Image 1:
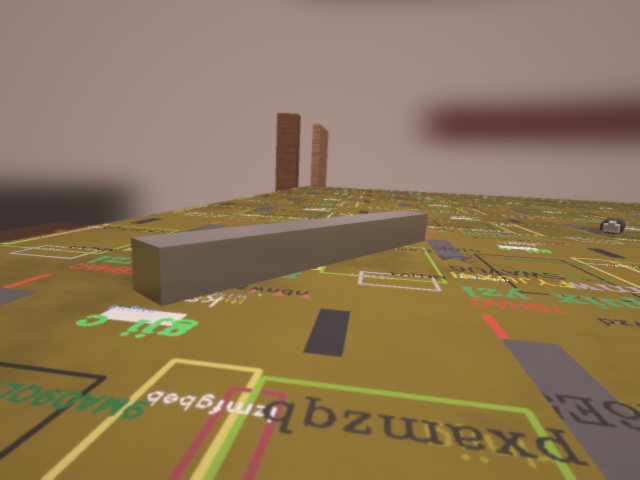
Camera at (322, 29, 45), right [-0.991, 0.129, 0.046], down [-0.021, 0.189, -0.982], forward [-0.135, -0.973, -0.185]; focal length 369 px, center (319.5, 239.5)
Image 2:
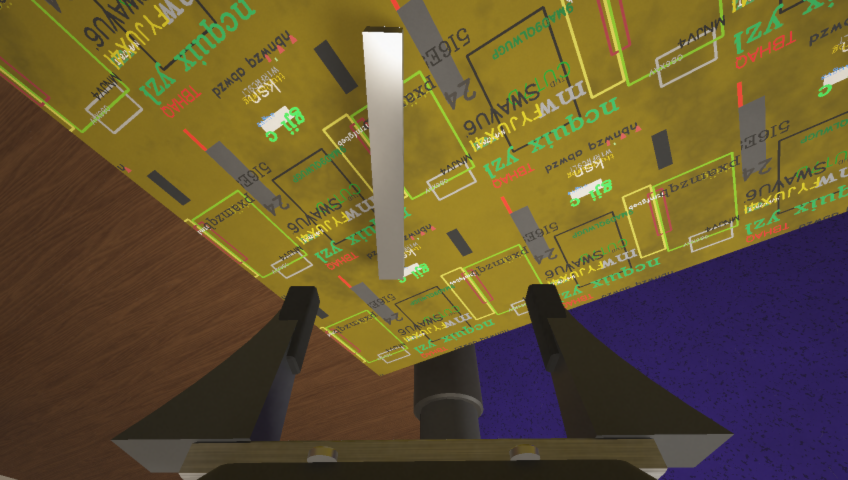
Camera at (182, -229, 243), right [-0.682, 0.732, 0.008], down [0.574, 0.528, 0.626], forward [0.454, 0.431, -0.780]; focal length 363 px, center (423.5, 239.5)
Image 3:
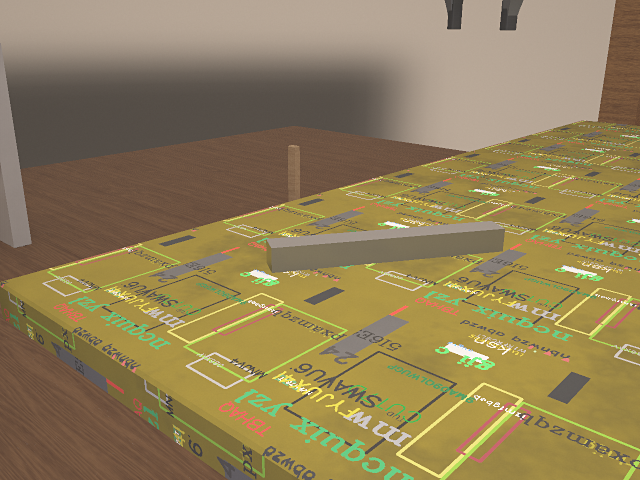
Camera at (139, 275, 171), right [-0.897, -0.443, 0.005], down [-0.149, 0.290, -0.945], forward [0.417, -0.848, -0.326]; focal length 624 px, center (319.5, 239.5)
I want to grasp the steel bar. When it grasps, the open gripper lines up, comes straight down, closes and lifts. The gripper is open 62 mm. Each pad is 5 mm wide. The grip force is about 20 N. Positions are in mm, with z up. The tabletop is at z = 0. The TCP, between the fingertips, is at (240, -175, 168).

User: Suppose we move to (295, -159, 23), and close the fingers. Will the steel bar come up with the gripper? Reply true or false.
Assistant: false

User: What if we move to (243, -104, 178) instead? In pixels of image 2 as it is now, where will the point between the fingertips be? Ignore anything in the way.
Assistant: (559, 406)

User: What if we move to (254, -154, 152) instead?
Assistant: (437, 304)
